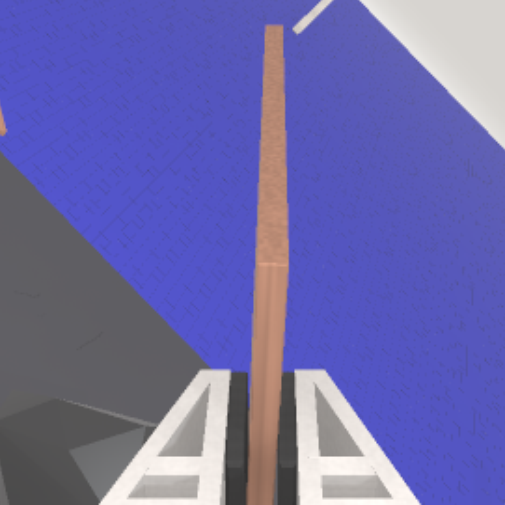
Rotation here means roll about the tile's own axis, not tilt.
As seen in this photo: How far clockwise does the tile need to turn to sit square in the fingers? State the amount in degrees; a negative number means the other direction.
-3

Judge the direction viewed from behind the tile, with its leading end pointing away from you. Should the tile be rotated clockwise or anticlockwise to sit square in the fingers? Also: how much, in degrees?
3° anticlockwise

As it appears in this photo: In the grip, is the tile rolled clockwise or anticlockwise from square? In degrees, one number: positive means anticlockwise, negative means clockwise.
-3

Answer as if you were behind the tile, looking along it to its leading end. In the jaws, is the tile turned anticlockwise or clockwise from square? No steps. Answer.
Clockwise
